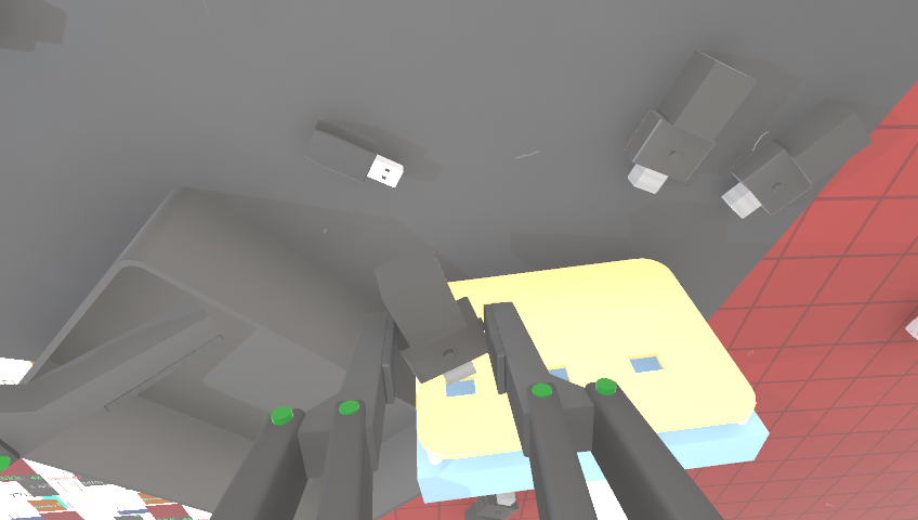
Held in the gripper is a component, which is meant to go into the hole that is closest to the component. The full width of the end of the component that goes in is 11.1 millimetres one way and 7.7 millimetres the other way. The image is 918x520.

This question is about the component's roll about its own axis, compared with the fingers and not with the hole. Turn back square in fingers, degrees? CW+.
+12°

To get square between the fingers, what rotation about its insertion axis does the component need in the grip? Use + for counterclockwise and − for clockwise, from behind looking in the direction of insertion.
-12°

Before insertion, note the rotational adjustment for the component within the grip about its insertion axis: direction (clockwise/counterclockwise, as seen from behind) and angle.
Clockwise, 12°

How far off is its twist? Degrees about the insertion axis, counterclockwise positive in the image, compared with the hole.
+12

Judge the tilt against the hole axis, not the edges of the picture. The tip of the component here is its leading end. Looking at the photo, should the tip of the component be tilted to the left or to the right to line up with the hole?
To the left.

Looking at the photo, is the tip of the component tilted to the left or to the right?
To the right.

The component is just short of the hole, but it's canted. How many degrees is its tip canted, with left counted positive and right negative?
-13°

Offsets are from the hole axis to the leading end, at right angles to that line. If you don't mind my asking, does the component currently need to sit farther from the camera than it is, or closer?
farther

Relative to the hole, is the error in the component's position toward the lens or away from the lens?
Toward the lens

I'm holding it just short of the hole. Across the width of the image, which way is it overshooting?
To the right.

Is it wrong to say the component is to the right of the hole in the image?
No

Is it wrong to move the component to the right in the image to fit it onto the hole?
Yes
